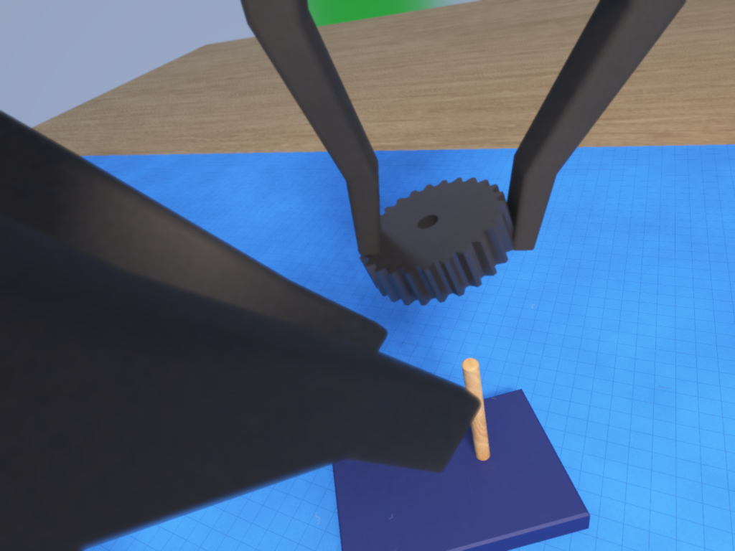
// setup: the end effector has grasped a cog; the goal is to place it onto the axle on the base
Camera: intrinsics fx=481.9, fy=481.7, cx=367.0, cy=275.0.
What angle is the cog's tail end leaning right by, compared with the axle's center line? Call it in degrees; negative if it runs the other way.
-12
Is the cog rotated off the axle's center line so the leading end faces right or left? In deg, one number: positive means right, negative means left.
12
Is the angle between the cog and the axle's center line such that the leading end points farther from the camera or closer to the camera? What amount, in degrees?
Closer, 1 degree
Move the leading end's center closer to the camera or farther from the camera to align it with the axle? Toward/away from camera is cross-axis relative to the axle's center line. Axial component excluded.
Closer
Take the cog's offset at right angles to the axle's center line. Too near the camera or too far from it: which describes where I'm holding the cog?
Too far from it.
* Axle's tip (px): (470, 363)
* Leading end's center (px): (441, 252)
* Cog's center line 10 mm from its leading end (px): (429, 226)
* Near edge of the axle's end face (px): (470, 368)
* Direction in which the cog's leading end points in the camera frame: [0.42, 0.73, 0.53]
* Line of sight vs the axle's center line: 41 degrees
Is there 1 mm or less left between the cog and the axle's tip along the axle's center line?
No
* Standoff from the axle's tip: 47 mm
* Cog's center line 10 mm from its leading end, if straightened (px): (437, 224)
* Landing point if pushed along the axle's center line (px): (458, 359)
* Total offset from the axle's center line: 4 mm
